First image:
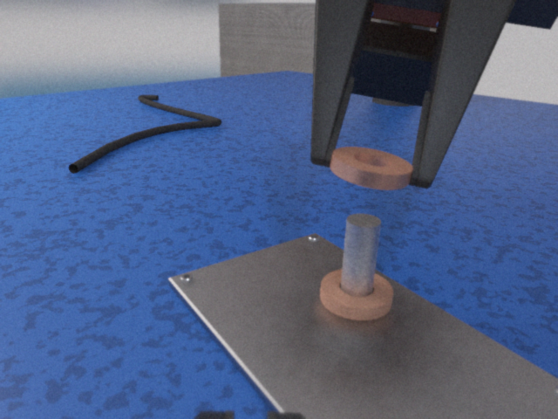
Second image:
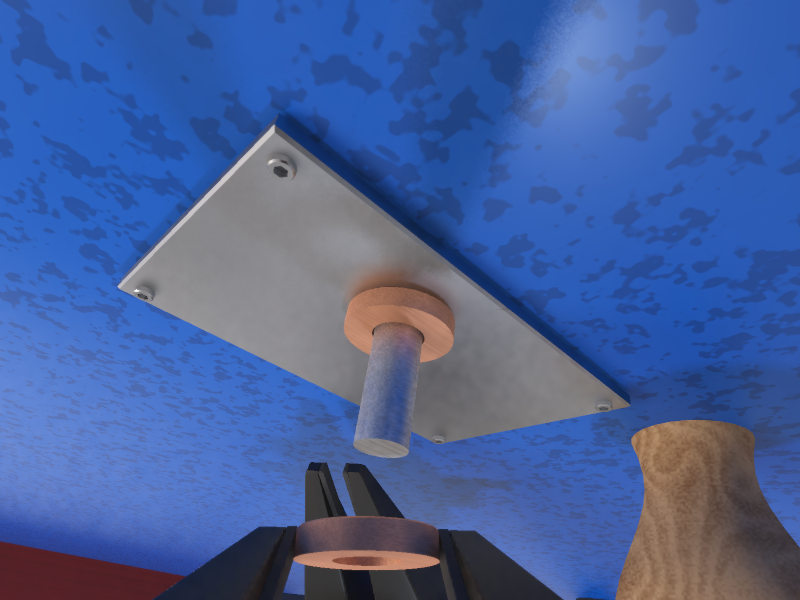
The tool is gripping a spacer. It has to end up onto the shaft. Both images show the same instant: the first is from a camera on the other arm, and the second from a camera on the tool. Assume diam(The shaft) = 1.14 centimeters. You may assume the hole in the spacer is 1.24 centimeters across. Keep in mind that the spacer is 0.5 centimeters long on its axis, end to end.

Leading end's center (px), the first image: (368, 174)
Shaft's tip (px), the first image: (363, 220)
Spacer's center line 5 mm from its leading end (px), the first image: (372, 160)
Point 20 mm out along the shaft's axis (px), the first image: (369, 163)
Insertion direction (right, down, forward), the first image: [-0.02, 0.92, 0.40]
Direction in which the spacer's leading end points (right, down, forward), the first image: [-0.14, 0.90, 0.42]
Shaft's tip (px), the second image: (380, 448)
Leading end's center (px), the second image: (368, 530)
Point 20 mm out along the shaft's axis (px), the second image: (364, 556)
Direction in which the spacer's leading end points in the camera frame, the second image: [0.01, -0.83, 0.56]
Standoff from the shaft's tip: 15.8 mm
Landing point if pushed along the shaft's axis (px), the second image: (381, 446)
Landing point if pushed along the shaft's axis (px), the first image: (364, 218)

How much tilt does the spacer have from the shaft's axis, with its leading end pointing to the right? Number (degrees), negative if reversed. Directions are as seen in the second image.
-7

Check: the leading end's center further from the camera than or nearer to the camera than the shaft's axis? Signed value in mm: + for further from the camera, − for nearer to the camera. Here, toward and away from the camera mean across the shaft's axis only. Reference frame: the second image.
-1.6

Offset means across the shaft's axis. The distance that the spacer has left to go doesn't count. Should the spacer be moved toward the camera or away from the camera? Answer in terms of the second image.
away from the camera

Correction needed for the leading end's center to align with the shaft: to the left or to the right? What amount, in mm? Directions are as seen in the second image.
0.0 mm
